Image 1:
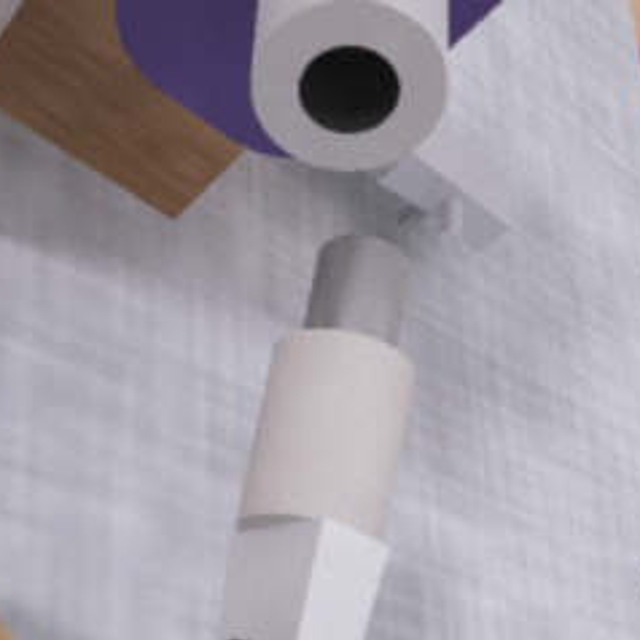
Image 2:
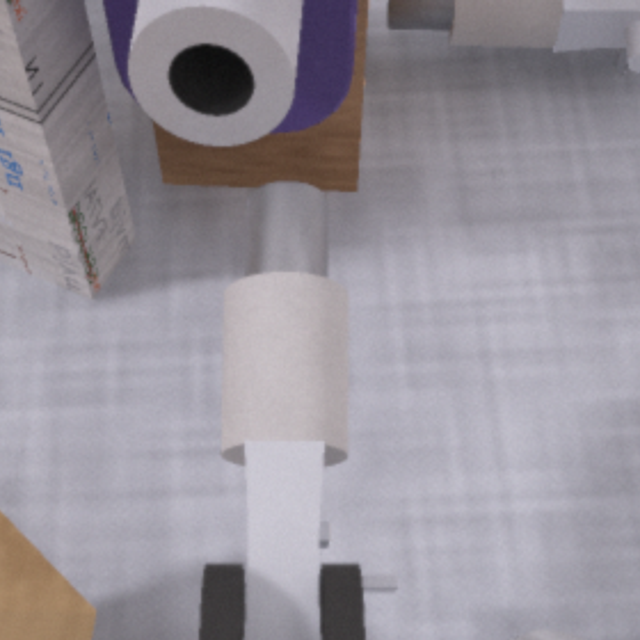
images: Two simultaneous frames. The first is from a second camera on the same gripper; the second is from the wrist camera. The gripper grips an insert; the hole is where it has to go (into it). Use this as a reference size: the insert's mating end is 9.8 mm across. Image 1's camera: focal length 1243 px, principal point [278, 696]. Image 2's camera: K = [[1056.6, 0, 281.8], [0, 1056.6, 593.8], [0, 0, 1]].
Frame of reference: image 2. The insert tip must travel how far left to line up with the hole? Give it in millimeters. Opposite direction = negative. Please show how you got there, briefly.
Leading end at [287, 200], hole at [211, 81]
Gap along the axis ≈ 10.3 mm
Pushed straight in, it lands at [293, 134]
Its miss has a component of 87.6 px right
Scale that way ≈ 8.43 px/mm
Offset = 87.6 / 8.43 = 10.4 mm
Answer: 10.4

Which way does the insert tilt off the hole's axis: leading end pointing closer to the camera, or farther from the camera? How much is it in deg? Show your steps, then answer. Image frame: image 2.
If it were straight, the insert would be seen about 47° from end-on
It's seen about 64° from end-on
Its rear end leans 64 - 47 = 17° farther from the camera, so its leading end points closer to the camera
Answer: 17° closer

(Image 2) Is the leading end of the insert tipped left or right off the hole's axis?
left

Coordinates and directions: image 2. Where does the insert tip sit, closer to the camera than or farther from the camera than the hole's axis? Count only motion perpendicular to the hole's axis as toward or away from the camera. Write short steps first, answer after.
Image 2: leading end at [287, 200], hole at [211, 81]
Image 1: leading end at [365, 259], hole at [349, 91]
Let g be the gap along the axis, d the offset away from image 2's camera, and s the offset to the right in image 2
s ≈ 10.4 mm
In image 2 it looks 10.9 mm out along the axis: 0.67 g + 0.74 d - 0.04 s = 10.9
In image 1 it looks 2.4 mm across the axis (right is positive): -0.75 d + 0.66 s = 2.4
Solving: g = 10.3 mm, d = 6.0 mm
Answer: farther
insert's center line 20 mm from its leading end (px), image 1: [328, 439]
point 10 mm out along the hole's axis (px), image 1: [346, 163]
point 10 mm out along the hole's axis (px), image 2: [202, 146]
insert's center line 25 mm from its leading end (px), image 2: [285, 407]
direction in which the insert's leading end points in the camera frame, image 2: [0.01, -1.00, 0.10]
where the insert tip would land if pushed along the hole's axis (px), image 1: [367, 187]

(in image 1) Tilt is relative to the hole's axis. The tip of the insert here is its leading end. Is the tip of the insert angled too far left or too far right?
Too far right

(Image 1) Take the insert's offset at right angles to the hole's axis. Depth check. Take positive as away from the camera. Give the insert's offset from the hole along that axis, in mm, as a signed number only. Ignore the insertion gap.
+11.8
